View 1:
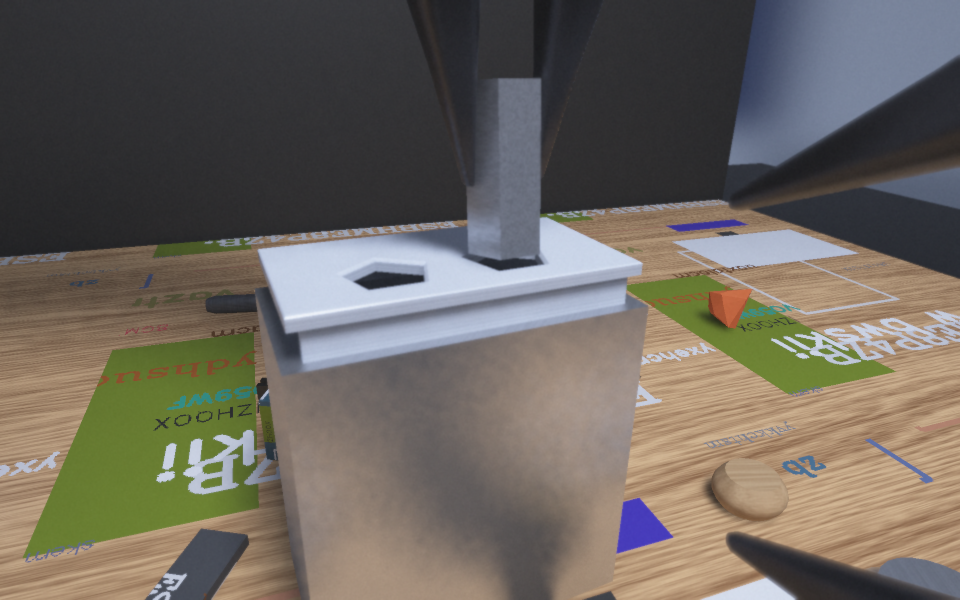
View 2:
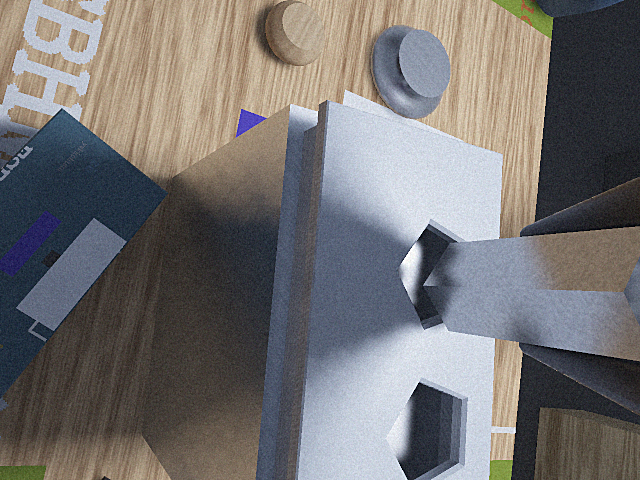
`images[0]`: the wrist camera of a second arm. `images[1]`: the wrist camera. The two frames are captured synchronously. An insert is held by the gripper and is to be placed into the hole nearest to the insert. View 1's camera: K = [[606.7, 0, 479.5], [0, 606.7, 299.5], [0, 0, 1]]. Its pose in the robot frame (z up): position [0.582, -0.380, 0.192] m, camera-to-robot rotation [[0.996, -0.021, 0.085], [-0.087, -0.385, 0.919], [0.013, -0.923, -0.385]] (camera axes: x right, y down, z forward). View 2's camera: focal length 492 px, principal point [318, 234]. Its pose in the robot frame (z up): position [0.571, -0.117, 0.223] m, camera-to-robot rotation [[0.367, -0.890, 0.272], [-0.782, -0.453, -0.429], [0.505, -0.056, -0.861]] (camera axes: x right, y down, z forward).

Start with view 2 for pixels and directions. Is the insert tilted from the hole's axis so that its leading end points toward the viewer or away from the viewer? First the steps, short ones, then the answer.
Leading end at [460, 287]
30 mm back along its center line: [564, 290]
If it were straight, that would be at [574, 292]
The difference has a component of 9.2 px toward the viewer
At about 3.09 px/mm, that's 9.2 / 3.09 = 3.0 mm
Its back end leans asin(3.0 / 30) = 6° that way, so its leading end points away from the viewer
=> away

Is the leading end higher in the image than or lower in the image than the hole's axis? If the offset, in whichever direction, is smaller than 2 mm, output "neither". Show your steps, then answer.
Leading end at [460, 287], hole at [440, 275]
Gap along the axis ≈ 3.1 mm
Pushed straight in, it lands at [451, 286]
Its miss has a component of 11.4 px toward the bottom of the picture
Scale that way ≈ 3.95 px/mm
Offset = 11.4 / 3.95 = 2.9 mm
=> lower

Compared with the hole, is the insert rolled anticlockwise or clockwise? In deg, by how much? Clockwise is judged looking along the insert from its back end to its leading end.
2 degrees anticlockwise

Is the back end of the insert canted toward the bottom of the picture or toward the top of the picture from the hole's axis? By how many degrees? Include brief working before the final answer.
Leading end at [460, 287]
30 mm back along its center line: [564, 290]
If it were straight, that would be at [574, 292]
The difference has a component of 1.8 px toward the top of the picture
At about 5.11 px/mm, that's 1.8 / 5.11 = 0.4 mm
Its back end leans asin(0.4 / 30) = 1° that way, so its leading end points toward the bottom of the picture
=> 1 degree up

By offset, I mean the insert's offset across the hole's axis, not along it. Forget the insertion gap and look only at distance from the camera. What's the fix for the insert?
Move it toward the camera.

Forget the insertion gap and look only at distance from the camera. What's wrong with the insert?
Too far from the camera.
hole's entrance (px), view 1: [506, 255]
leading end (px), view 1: [505, 251]
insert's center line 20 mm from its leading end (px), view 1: [504, 185]
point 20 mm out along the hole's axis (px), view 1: [508, 193]
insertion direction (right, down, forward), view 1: [-0.01, 0.92, 0.39]
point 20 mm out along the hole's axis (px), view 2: [506, 276]
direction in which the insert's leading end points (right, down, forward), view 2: [-0.42, 0.07, 0.91]
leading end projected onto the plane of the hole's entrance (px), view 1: [504, 260]
